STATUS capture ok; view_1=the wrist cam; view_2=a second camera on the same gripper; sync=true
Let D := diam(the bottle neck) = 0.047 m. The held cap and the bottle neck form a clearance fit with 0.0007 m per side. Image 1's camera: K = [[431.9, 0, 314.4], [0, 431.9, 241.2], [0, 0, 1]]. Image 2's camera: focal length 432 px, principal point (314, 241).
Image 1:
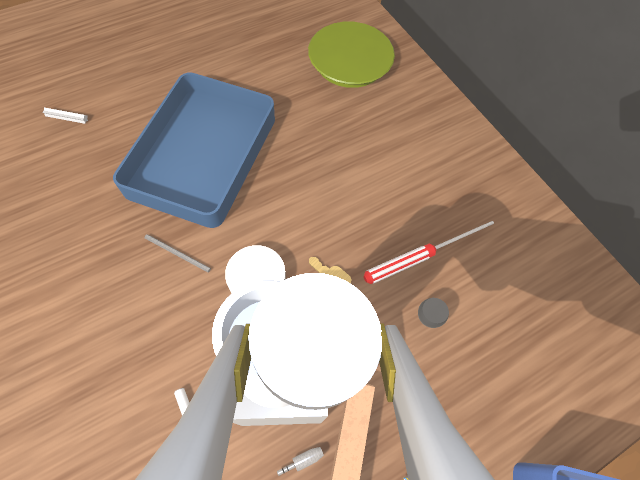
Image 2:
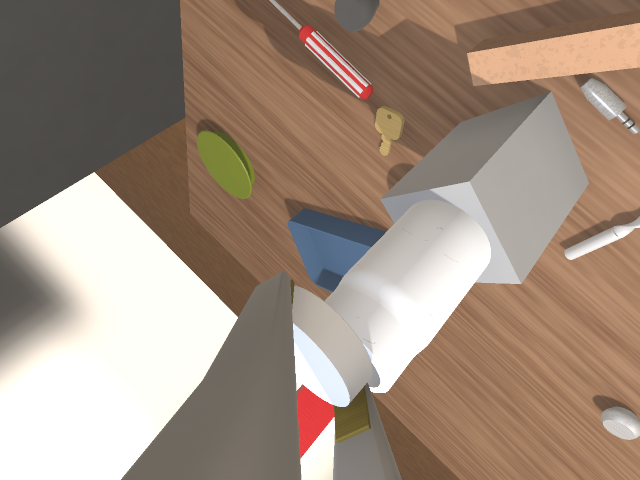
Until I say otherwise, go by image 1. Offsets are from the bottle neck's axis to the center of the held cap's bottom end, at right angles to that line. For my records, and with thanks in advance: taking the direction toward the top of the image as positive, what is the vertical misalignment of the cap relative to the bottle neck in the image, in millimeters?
-6.7 mm
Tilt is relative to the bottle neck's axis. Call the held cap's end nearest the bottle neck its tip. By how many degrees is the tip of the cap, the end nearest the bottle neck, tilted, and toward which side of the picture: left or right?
2° to the left
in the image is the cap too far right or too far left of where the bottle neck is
too far right
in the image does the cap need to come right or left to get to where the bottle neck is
left
